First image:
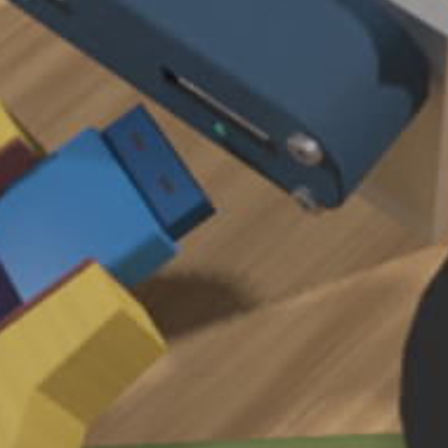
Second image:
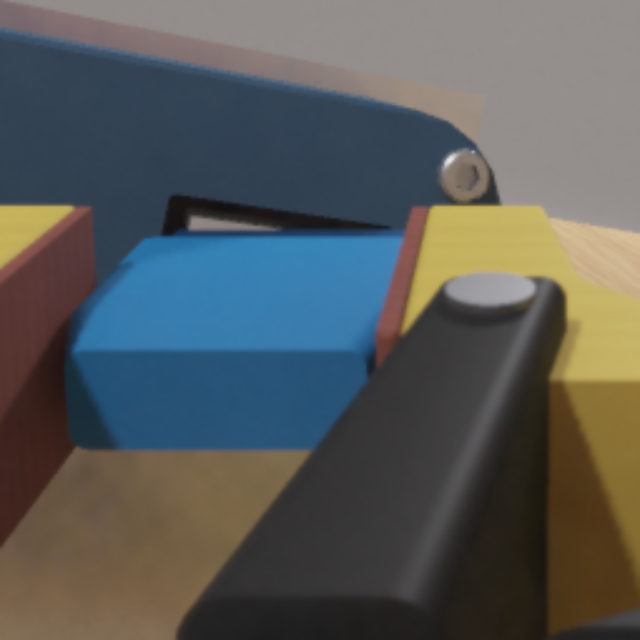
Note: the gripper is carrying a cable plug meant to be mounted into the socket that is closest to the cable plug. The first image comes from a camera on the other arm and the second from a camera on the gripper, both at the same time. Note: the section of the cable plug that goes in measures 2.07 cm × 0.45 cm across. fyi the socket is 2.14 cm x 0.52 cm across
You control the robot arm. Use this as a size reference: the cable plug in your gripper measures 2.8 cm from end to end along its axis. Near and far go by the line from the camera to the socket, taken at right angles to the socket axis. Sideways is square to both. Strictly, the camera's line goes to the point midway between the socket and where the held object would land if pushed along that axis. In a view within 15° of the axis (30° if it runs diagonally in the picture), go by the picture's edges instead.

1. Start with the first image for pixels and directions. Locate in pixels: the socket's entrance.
[219, 111]
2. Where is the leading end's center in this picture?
[178, 155]
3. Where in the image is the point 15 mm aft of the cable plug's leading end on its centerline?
[90, 219]
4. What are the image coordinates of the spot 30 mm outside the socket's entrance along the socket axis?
[77, 269]
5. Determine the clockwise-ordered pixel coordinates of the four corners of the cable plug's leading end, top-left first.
[140, 101], [152, 116], [218, 212], [206, 198]
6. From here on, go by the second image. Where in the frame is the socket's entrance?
[280, 238]
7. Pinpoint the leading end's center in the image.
[297, 253]
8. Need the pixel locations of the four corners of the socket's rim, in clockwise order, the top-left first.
[169, 193], [394, 227], [383, 280], [158, 249]
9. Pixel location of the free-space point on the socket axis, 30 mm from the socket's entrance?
[349, 312]
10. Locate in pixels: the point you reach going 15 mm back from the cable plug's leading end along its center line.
[260, 321]
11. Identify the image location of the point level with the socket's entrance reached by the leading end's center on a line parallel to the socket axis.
[281, 235]
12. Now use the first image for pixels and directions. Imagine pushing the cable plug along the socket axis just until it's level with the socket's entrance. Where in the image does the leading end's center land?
[219, 110]
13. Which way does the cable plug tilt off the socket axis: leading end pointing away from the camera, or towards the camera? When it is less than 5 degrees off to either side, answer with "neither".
Towards
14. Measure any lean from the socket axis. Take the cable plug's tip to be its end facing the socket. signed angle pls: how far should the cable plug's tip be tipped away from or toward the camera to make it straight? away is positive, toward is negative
+19°
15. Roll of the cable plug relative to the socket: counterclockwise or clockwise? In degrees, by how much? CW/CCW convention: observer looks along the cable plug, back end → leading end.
13 degrees counterclockwise
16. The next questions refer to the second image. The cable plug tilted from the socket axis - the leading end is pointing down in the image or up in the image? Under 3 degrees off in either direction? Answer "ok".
Up
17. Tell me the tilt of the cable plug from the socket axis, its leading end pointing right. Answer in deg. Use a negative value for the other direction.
+20
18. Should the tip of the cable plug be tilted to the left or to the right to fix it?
The tip should be tilted to the left.
